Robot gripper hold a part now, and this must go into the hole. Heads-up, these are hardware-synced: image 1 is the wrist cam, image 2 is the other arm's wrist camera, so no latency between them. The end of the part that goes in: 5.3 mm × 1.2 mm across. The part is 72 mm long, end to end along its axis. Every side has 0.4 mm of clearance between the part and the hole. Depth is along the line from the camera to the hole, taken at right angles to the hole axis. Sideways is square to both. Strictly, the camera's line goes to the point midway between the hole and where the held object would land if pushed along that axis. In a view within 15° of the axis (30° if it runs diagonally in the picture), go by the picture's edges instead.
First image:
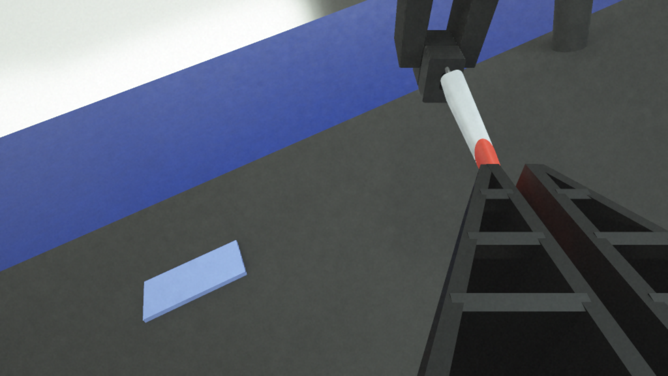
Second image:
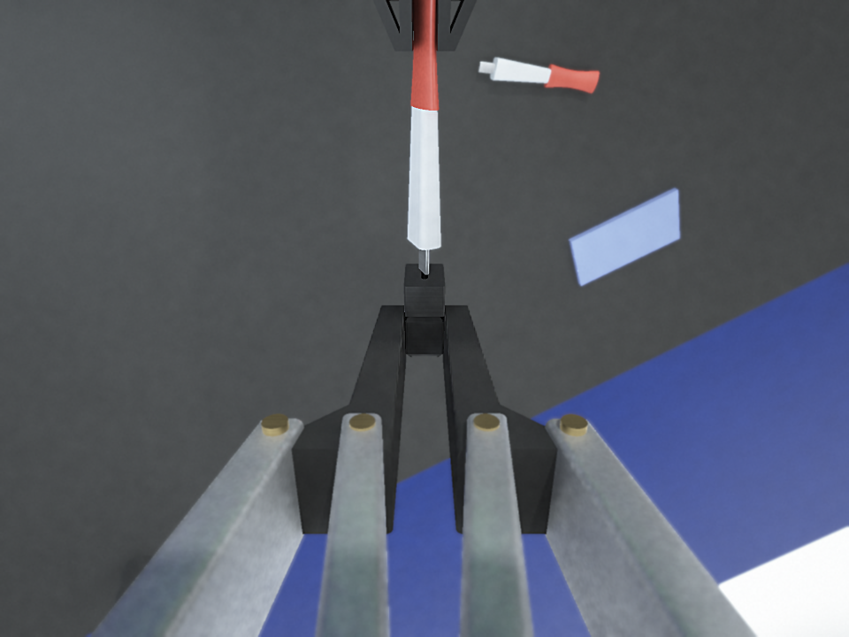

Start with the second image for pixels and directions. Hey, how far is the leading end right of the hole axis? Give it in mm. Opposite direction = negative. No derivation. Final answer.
-0.2
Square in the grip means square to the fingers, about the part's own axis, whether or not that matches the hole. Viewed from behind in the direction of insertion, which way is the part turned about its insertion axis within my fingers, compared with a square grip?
Anticlockwise
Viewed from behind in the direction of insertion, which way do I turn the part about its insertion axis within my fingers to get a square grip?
Clockwise
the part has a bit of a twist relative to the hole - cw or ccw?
ccw
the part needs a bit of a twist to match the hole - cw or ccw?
cw
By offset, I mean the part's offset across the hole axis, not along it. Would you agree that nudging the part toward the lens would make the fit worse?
Yes
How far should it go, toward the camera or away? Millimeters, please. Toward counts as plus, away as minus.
-4.1 mm
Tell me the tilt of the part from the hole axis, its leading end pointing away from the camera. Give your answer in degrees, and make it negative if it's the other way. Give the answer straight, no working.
+1
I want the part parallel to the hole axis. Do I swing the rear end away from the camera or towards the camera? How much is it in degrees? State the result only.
1° away
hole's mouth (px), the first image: [443, 81]
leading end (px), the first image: [448, 74]
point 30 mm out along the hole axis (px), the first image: [466, 137]
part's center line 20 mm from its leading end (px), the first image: [463, 108]
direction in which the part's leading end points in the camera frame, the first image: [0.00, -0.68, 0.74]
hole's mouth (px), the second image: [424, 274]
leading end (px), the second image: [423, 271]
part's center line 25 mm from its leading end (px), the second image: [424, 179]
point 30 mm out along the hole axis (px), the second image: [424, 166]
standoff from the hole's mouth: 2.9 mm
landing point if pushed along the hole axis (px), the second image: [423, 280]
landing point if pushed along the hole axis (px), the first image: [446, 69]
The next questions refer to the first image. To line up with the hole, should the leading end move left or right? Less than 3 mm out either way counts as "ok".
ok
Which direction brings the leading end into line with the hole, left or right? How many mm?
2.2 mm left
